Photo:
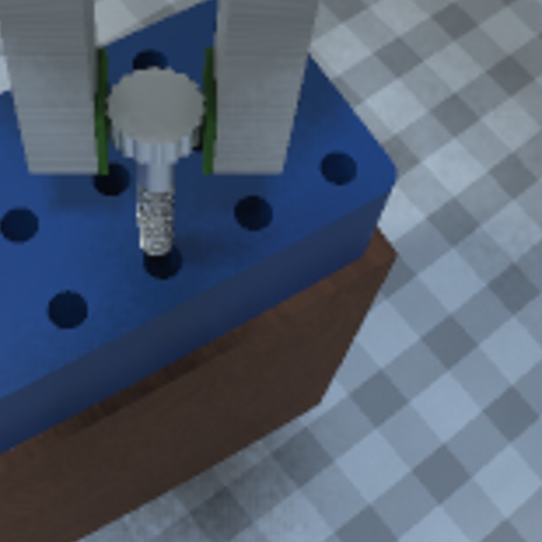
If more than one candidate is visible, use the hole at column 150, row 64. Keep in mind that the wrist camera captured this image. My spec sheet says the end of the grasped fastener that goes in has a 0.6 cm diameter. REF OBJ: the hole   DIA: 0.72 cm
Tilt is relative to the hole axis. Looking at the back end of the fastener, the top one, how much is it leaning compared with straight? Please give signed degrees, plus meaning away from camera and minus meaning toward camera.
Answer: +5°
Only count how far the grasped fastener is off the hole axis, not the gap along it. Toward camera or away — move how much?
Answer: 40.8 mm away from the camera.
